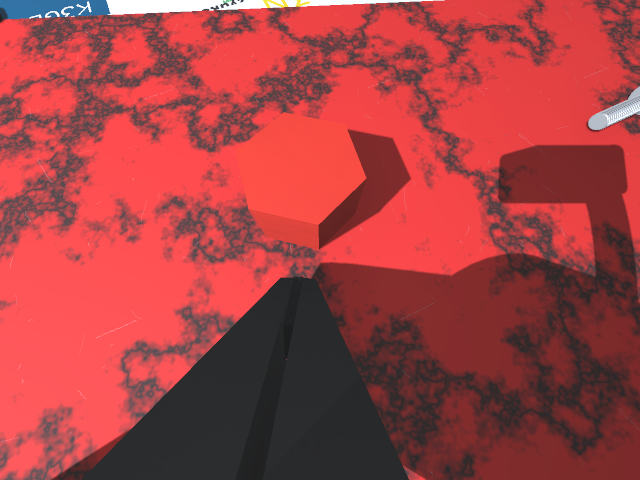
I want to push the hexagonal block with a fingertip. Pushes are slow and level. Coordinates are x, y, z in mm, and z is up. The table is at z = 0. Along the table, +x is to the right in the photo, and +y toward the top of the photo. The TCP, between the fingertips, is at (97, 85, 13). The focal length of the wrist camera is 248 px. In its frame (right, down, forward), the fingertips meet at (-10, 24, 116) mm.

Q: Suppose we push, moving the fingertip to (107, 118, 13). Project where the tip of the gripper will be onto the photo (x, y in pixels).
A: (320, 225)

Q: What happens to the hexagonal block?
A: It slides, and turns counterclockwise by about 15° (seen from above).

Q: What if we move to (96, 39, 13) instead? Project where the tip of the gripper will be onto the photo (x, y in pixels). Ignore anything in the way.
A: (294, 403)

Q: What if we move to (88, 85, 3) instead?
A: (282, 293)

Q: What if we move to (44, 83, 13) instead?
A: (185, 293)
